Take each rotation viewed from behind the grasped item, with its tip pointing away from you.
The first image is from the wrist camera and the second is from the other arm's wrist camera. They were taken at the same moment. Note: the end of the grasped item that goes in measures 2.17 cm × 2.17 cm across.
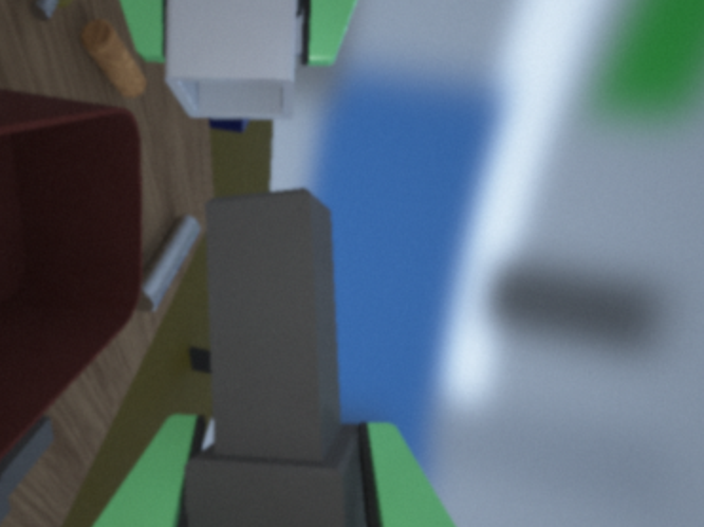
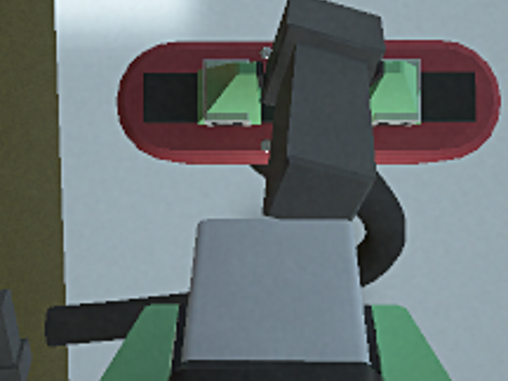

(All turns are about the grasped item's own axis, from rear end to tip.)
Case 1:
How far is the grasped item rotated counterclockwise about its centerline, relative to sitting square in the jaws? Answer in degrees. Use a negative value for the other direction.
+16

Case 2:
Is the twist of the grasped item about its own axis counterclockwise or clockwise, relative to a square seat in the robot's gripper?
counterclockwise
